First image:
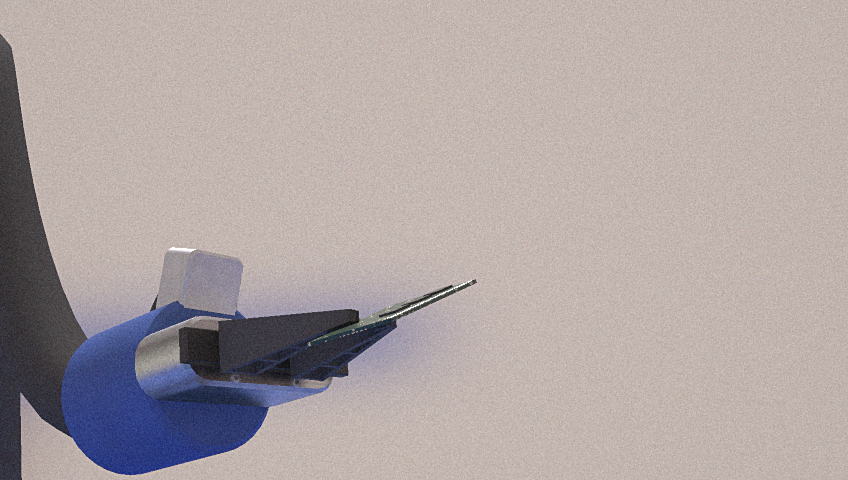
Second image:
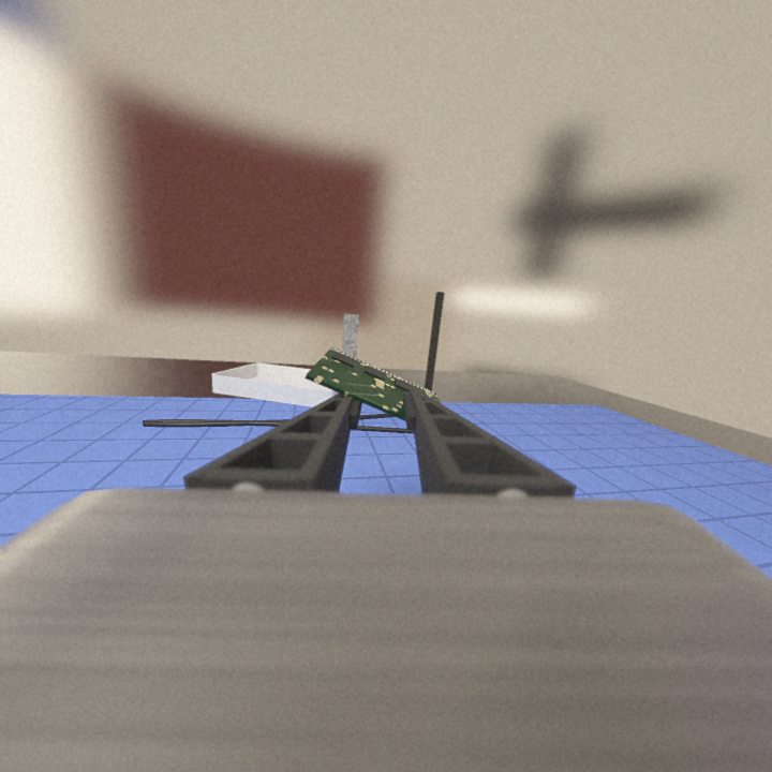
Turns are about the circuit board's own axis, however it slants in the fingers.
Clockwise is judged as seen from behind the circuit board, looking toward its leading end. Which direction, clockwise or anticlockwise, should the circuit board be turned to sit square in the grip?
Anticlockwise
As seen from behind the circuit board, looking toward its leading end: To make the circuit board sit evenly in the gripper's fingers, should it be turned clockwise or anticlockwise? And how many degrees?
23° anticlockwise
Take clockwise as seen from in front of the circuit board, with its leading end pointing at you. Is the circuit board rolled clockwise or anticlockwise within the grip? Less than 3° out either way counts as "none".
Anticlockwise
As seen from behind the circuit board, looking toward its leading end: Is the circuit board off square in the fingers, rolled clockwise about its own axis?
Yes
